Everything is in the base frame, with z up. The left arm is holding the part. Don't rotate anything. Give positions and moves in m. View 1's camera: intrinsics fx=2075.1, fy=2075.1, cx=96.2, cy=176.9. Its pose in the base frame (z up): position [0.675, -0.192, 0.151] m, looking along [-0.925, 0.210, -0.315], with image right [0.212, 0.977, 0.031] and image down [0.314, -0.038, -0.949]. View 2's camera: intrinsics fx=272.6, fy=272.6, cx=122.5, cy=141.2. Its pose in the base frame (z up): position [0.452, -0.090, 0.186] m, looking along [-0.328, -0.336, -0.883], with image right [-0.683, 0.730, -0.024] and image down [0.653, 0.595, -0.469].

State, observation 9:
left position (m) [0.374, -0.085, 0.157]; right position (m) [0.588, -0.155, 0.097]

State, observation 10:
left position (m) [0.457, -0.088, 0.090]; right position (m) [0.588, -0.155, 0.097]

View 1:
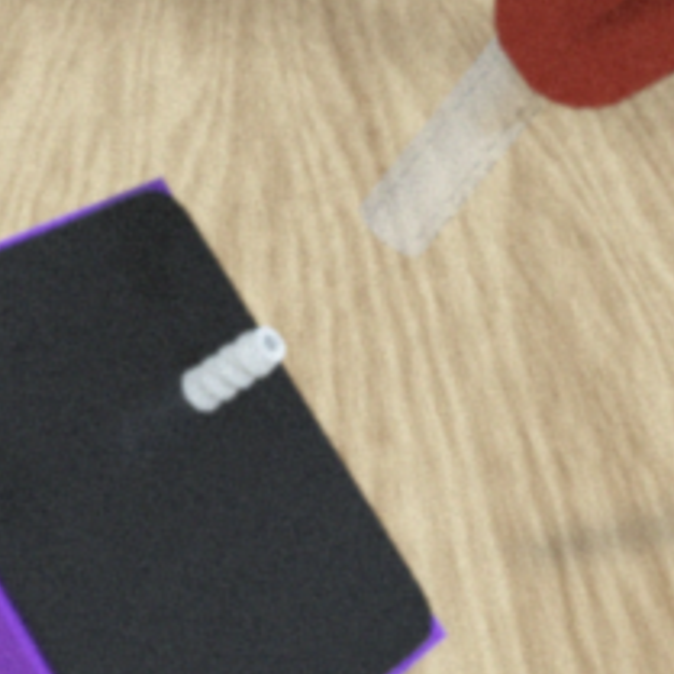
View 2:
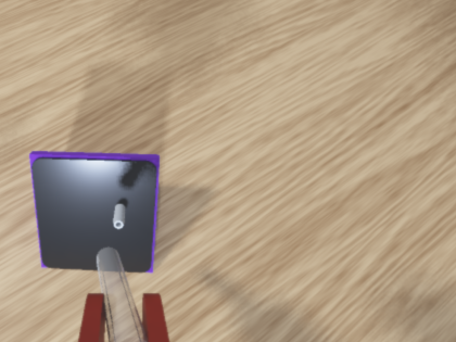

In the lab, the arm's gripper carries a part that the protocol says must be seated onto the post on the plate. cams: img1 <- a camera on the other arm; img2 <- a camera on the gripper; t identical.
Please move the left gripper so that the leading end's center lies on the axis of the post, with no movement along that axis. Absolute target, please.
[0.457, -0.085, 0.088]

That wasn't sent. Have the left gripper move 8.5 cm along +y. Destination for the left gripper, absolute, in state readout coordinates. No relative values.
[0.457, -0.003, 0.090]
